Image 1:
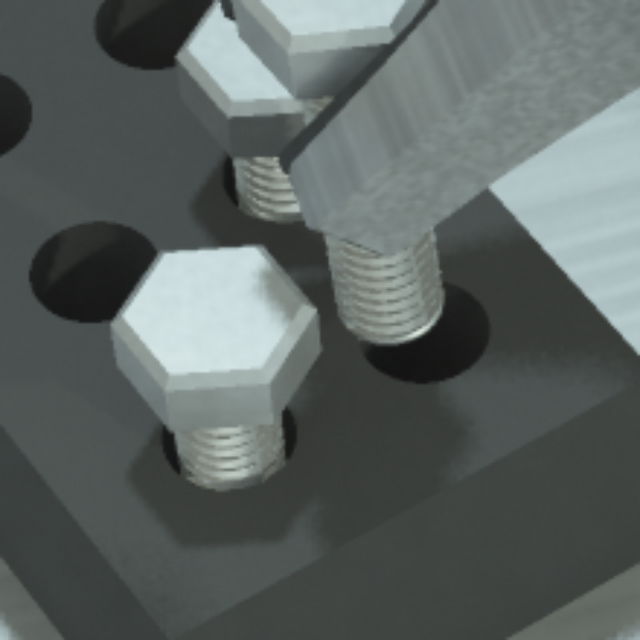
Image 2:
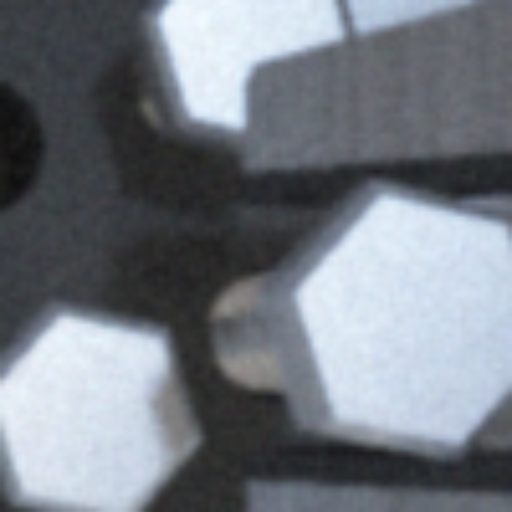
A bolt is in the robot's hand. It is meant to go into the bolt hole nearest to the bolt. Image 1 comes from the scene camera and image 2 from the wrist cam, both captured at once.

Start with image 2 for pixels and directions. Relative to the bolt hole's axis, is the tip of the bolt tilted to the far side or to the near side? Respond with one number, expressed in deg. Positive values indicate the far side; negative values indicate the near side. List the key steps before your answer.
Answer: If it were straight, the bolt would be seen about 15° from end-on
It's seen about 12° from end-on
Its rear end leans 15 - 12 = 3° to the near side, so its tip points to the far side
Final answer: +3
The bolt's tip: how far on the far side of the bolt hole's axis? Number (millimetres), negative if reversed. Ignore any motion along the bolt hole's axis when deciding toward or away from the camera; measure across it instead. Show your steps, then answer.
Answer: Image 2: tip at [265, 332], bolt hole at [282, 333]
Image 1: tip at [391, 305], bolt hole at [423, 331]
Let g be the gap along the axis, d the offset away from image 2's camera, and s the offset downward in image 2
s ≈ 0.0 mm
In image 2 it looks -0.9 mm out along the axis: 0.28 g + 0.96 d = -0.9
In image 1 it looks 1.5 mm out along the axis: 0.63 g + 0.19 d - 0.75 s = 1.5
Solving: g = 2.9 mm, d = -1.8 mm
Final answer: -1.8
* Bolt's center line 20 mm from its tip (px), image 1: [350, 55]
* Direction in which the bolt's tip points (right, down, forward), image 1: [0.06, 0.55, 0.83]
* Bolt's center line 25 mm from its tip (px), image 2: [411, 321]
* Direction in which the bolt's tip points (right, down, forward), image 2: [-0.12, 0.00, 0.99]
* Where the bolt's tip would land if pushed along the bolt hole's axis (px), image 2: [250, 333]
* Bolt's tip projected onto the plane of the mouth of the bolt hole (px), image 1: [393, 338]
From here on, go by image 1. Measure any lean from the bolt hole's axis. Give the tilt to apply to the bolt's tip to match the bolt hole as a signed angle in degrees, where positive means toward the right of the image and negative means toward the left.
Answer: -3°
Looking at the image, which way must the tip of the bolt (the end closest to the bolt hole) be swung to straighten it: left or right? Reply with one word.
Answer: left
